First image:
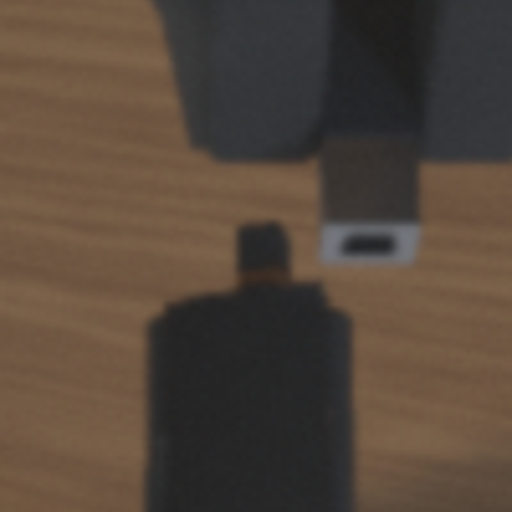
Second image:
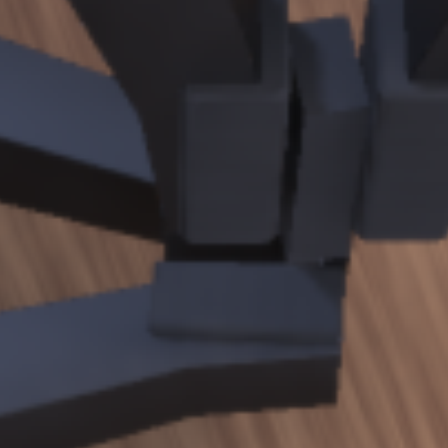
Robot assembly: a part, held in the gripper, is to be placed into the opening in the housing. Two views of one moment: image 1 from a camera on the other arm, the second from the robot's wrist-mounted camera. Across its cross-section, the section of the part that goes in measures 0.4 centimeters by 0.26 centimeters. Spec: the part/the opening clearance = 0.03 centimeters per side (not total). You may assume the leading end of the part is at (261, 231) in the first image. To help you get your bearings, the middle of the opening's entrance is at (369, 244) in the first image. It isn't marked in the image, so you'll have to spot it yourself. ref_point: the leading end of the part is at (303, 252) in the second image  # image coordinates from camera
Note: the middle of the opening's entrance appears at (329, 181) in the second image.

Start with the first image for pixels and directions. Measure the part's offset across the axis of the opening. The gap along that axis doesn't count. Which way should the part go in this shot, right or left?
It should go right.
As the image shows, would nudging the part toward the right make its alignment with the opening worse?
No
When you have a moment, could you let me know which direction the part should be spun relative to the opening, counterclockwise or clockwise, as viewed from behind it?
Clockwise
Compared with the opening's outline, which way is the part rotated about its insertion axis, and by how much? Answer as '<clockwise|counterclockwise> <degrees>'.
counterclockwise 14
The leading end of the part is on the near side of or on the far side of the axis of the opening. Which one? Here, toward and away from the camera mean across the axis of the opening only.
near side
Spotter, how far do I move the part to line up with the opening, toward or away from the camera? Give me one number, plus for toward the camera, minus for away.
-2.7 mm
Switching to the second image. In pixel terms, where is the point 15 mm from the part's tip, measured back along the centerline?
(315, 154)
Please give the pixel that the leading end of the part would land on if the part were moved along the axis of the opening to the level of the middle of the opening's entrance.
(303, 253)
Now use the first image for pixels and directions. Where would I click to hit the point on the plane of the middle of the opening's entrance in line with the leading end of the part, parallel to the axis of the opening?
(261, 229)
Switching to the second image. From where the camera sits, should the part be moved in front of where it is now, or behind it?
behind
